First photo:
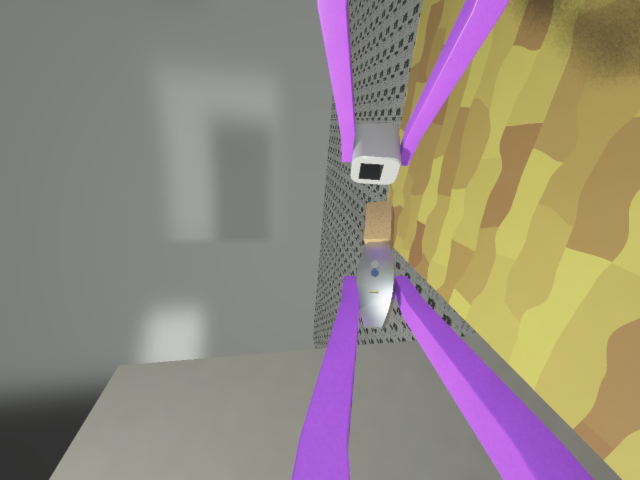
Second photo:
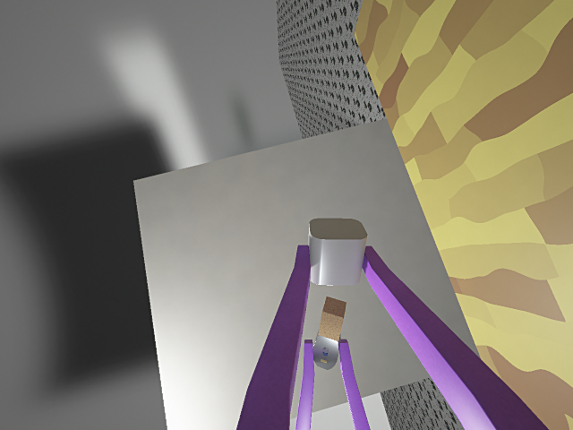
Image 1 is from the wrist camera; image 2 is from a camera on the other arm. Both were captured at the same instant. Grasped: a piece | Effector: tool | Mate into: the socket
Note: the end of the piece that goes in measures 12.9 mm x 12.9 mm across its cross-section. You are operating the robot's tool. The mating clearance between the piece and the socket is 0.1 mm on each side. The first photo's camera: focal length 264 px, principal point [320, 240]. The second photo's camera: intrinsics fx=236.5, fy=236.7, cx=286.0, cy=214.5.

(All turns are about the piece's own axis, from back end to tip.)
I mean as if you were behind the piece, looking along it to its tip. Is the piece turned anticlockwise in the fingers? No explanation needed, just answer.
Yes
